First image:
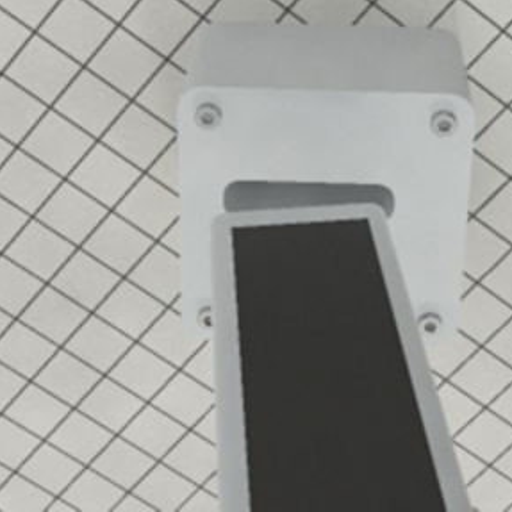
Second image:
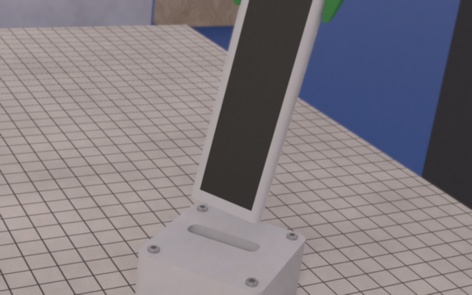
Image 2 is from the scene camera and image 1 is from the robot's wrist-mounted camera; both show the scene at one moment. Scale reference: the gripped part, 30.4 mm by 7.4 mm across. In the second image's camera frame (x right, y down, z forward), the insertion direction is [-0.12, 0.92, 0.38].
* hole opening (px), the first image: [308, 201]
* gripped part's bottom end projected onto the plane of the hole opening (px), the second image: [222, 234]
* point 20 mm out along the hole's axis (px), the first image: [304, 265]
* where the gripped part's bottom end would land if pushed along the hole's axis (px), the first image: [300, 189]
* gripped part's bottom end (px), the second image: [225, 207]
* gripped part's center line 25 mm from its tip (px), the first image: [311, 311]

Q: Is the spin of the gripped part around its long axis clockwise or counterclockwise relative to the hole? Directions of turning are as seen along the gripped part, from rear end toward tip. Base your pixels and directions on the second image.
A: counterclockwise
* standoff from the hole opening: 12.1 mm

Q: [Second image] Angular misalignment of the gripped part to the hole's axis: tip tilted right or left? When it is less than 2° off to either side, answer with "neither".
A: left
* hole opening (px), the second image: [223, 237]
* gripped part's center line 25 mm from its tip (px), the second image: [241, 152]

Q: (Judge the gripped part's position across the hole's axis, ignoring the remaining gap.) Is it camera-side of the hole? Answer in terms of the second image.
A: No.

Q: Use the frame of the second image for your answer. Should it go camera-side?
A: Yes.
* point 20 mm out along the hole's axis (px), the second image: [228, 193]
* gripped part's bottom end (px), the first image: [297, 226]

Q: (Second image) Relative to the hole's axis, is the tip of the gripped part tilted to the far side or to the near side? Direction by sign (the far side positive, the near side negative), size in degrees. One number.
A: 1

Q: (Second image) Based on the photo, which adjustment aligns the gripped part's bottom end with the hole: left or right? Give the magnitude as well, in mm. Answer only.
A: 0.5 mm right
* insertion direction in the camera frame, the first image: [0.00, -0.36, 0.93]
